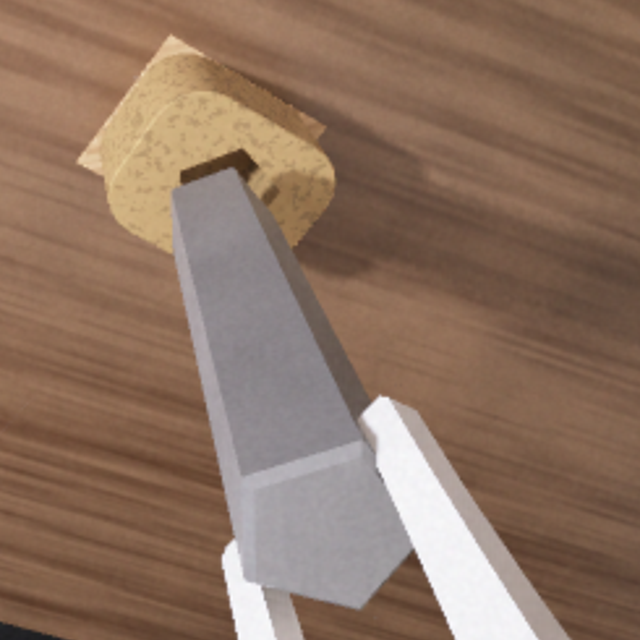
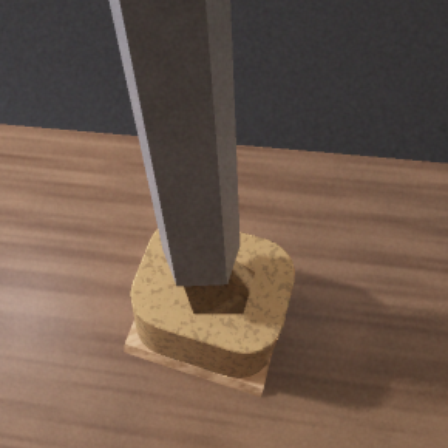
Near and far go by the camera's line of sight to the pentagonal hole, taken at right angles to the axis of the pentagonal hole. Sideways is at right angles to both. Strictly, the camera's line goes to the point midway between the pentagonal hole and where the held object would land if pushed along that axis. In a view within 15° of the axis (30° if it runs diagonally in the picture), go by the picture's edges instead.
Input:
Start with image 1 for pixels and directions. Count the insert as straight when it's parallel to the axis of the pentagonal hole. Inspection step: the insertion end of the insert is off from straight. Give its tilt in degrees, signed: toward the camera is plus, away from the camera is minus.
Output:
-10°
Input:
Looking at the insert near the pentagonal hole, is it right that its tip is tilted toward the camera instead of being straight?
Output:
No
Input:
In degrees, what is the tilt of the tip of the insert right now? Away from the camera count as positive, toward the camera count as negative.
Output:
+10°
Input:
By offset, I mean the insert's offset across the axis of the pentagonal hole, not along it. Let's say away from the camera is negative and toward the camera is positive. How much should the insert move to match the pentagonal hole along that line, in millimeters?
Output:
-4.0 mm
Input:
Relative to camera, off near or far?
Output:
Near
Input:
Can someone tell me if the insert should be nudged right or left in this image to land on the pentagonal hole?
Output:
It should be nudged right.
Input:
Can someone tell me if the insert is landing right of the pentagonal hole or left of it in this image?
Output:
It's landing left of it.
